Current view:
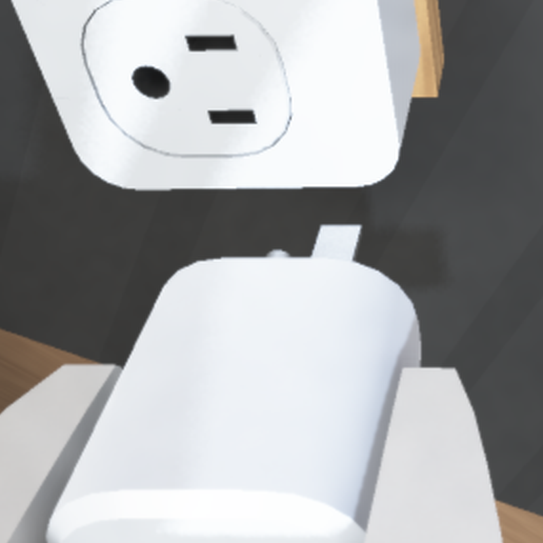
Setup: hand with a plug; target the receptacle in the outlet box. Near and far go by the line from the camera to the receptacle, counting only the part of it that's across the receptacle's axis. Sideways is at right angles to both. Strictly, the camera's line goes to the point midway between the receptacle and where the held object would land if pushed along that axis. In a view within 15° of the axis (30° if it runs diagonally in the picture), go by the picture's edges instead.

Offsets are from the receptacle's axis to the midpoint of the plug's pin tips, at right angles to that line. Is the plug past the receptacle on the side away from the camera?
Yes
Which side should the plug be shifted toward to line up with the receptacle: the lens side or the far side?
the lens side
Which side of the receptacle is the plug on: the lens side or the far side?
the far side
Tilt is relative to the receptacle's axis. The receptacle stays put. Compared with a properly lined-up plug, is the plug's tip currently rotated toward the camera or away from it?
The tip is rotated 3° away from the camera.
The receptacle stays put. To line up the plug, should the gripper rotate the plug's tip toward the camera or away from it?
Rotate the tip 3° toward the camera.
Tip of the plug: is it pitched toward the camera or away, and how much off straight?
Away, 3°
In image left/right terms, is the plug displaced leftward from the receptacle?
No
